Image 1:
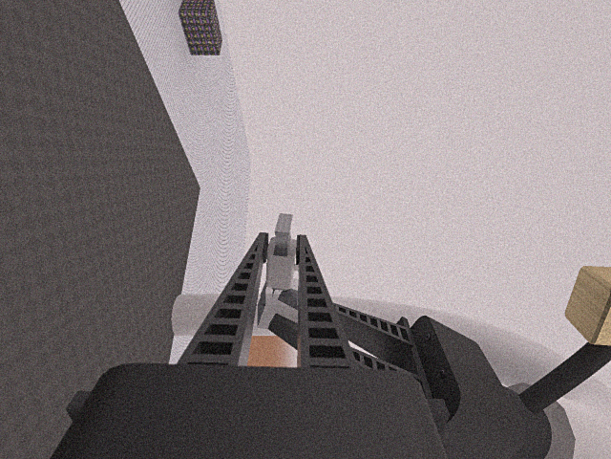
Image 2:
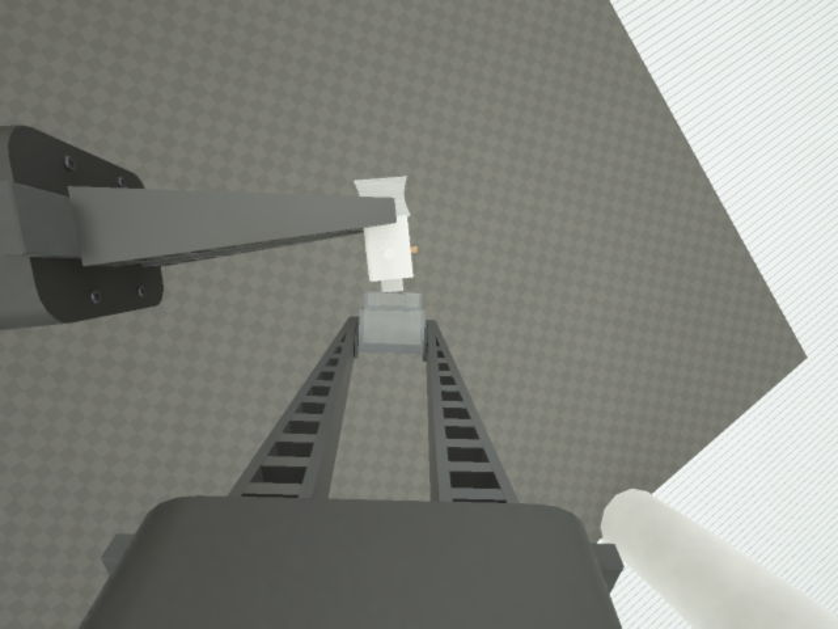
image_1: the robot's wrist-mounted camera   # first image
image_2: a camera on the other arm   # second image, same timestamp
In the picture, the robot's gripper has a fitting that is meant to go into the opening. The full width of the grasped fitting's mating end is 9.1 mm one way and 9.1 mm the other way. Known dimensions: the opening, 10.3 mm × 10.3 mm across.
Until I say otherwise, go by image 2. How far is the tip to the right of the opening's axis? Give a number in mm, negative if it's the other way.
-0.5

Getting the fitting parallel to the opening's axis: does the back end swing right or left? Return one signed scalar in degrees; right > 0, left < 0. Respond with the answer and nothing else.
8.4

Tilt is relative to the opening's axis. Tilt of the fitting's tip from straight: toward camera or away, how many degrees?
Away, 3.4°

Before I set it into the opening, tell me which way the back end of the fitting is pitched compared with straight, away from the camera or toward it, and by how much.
Toward the camera by 3.4°

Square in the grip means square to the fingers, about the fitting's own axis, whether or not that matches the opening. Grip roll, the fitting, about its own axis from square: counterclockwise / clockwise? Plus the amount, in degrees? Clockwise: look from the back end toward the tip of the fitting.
4.2° clockwise
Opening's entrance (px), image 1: [281, 286]
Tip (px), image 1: [279, 285]
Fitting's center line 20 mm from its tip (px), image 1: [281, 260]
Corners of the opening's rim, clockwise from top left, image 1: [275, 281], [290, 283], [288, 291], [272, 290]
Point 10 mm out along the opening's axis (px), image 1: [282, 272]
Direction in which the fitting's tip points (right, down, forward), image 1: [-0.10, 0.86, 0.50]
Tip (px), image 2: [392, 290]
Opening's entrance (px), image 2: [393, 293]
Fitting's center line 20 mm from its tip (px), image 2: [387, 244]
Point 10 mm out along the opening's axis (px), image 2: [394, 269]
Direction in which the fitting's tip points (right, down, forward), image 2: [0.10, 0.98, 0.15]
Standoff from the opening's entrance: 0.9 mm
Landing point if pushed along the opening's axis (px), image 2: [392, 293]
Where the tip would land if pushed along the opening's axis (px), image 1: [279, 286]
